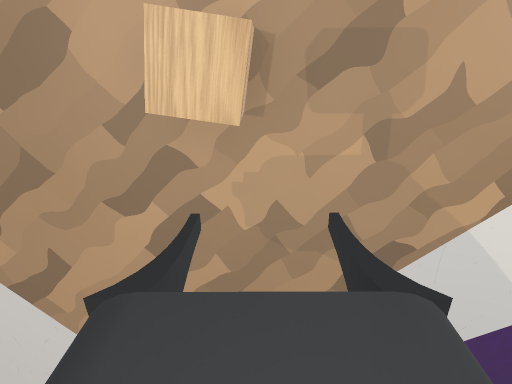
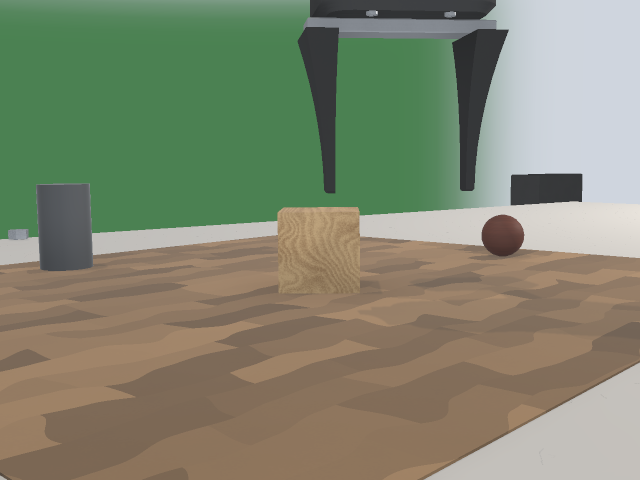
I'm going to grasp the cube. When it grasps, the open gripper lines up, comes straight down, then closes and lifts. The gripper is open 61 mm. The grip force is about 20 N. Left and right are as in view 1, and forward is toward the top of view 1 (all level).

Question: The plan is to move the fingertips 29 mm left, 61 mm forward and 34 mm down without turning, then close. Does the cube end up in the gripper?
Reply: Yes

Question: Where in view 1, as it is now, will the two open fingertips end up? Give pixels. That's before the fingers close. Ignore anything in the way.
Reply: [145, 80] and [267, 77]

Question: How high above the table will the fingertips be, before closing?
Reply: 20 mm
